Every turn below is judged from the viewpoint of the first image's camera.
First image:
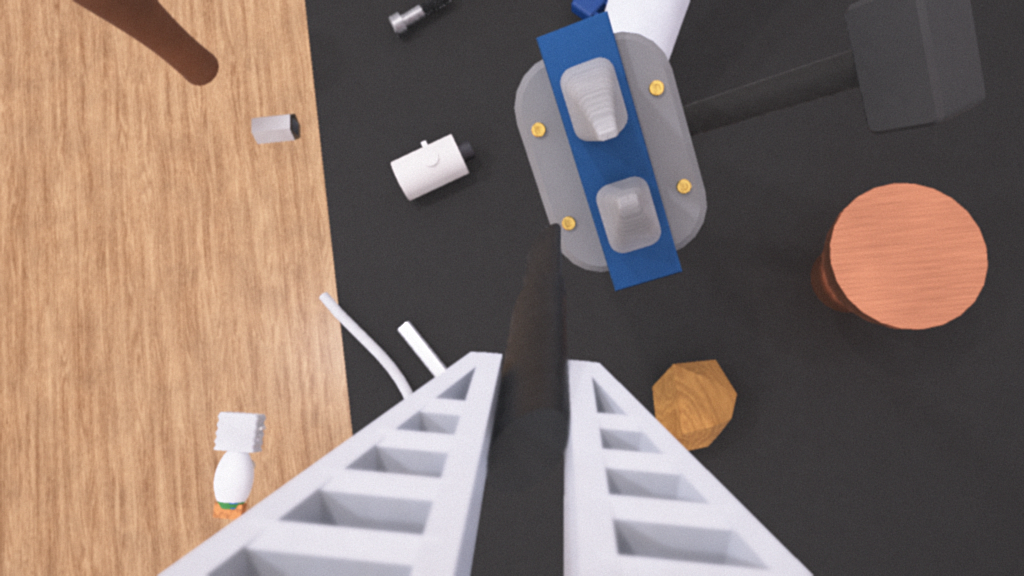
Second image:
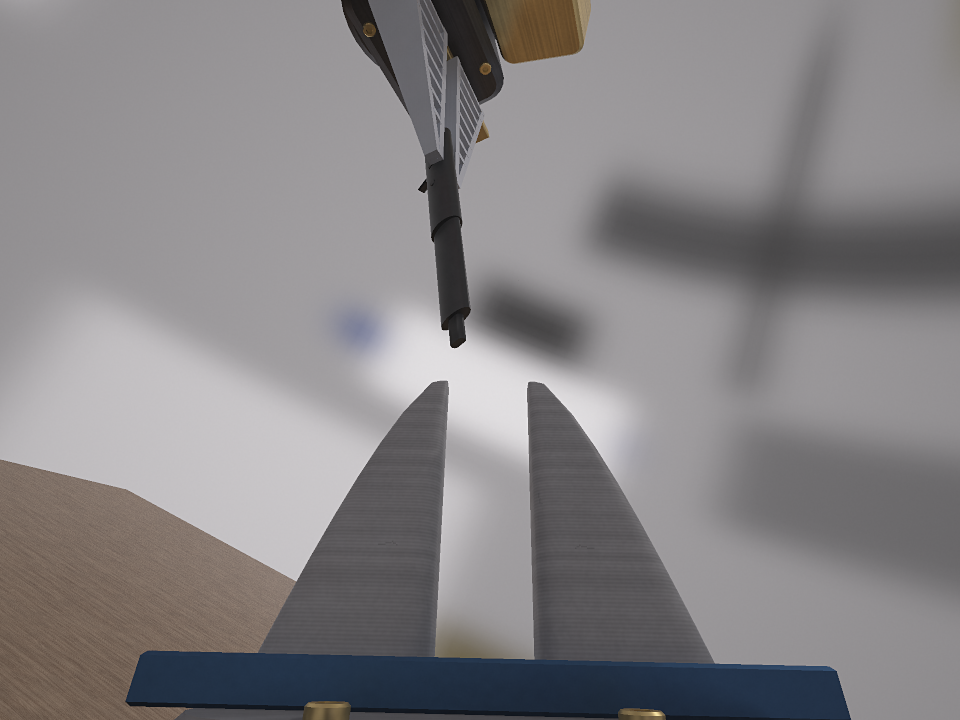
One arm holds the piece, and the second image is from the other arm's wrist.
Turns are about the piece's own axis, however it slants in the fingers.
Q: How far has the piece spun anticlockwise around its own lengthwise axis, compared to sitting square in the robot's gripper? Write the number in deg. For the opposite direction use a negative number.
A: -29
